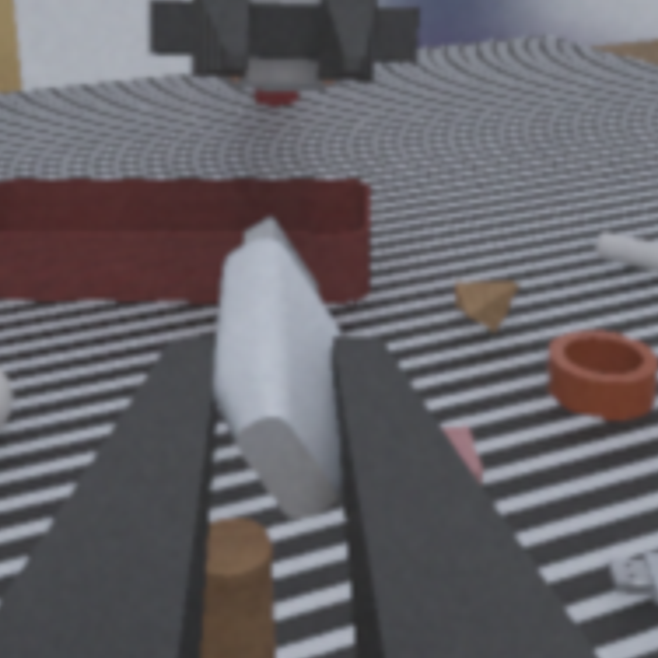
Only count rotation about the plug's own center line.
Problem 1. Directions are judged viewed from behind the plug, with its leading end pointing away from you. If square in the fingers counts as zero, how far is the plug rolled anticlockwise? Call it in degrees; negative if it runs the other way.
32
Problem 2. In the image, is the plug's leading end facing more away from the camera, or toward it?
away
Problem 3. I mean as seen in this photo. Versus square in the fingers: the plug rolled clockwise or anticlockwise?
anticlockwise
